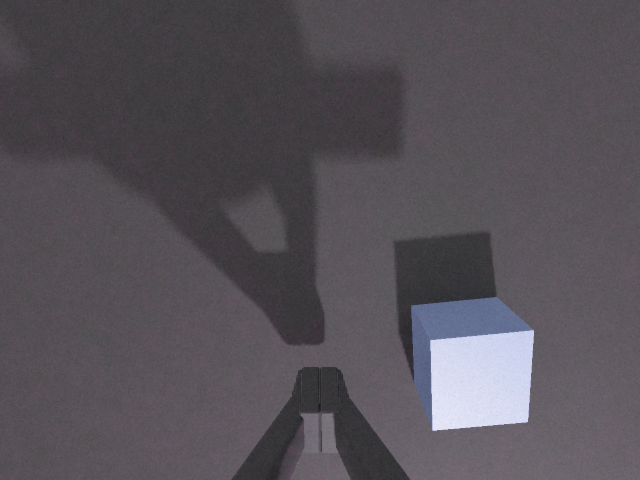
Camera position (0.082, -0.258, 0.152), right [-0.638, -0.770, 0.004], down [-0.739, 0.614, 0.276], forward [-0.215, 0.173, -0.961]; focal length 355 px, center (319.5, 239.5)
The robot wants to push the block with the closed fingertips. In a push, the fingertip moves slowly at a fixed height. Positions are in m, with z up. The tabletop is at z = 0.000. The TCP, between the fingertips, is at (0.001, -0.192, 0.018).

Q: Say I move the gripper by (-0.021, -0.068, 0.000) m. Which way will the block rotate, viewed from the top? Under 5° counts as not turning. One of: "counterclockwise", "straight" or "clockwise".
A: clockwise

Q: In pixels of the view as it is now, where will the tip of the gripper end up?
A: (474, 329)
